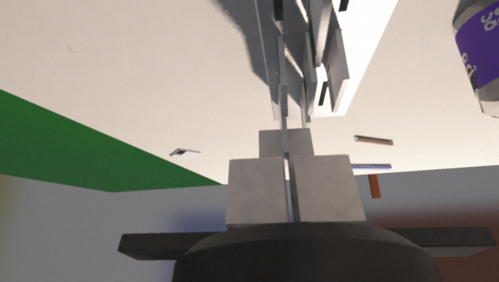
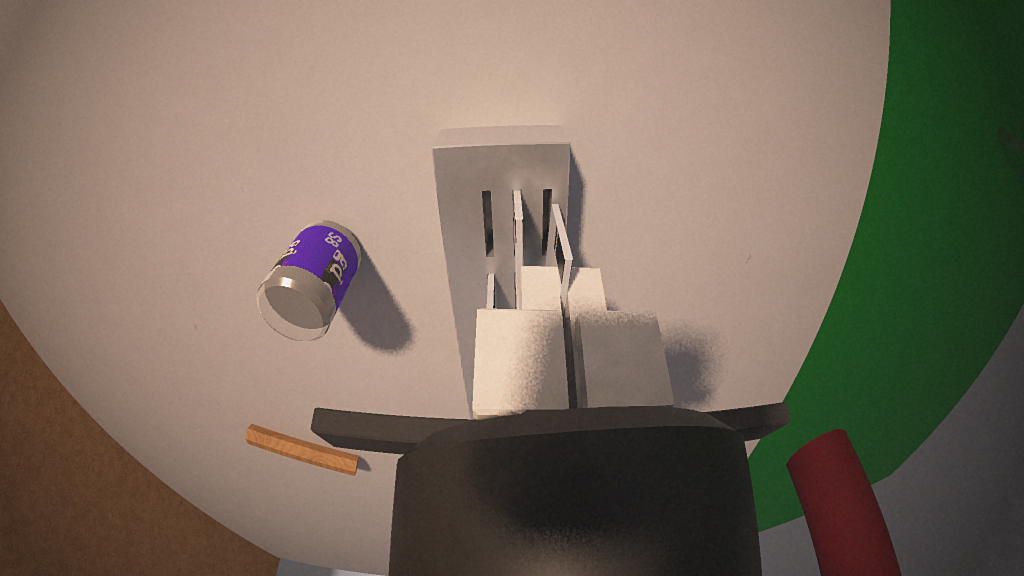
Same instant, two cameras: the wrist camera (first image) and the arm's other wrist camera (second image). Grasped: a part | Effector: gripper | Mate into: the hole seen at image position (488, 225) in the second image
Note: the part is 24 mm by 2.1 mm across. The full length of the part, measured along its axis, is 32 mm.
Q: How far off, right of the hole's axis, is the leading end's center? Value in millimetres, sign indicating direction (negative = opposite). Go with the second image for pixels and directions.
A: 20.4
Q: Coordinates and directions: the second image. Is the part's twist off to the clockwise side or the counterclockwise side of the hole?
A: clockwise
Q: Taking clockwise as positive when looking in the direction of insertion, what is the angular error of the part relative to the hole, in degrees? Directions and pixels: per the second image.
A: 3.6°
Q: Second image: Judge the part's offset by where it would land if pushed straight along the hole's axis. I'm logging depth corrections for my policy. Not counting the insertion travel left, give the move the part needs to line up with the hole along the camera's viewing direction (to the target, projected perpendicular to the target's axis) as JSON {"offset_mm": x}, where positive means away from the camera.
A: {"offset_mm": -5.2}
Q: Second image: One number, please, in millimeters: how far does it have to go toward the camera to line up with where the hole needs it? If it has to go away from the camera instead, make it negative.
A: +5.2 mm
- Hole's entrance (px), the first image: (322, 94)
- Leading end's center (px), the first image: (280, 96)
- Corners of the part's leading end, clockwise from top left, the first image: (278, 83), (283, 83), (282, 107), (278, 107)
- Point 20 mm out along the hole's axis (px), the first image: (328, 132)
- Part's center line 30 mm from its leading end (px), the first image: (284, 155)
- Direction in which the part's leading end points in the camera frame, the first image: [-0.02, -0.94, 0.33]
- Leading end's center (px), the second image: (551, 236)
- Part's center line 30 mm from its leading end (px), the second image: (562, 292)
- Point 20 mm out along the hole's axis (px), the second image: (486, 258)
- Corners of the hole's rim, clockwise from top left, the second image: (481, 190), (490, 190), (494, 256), (486, 257)
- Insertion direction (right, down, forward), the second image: [0.00, -0.60, 0.80]
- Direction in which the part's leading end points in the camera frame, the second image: [0.00, -0.60, 0.80]
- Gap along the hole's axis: 1.2 mm
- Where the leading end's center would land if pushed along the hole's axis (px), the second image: (550, 234)
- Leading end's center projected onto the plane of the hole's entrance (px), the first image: (280, 94)
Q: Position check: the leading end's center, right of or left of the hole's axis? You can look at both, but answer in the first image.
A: Left
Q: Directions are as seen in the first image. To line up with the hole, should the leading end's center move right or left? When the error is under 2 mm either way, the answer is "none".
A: Right
